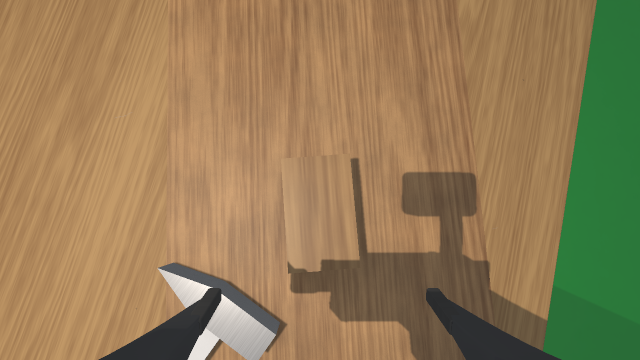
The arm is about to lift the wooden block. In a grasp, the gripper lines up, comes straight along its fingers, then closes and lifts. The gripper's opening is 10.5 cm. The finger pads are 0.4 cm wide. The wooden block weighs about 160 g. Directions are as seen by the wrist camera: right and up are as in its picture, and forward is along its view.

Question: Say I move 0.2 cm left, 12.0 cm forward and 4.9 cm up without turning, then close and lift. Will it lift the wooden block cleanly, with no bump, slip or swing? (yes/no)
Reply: yes
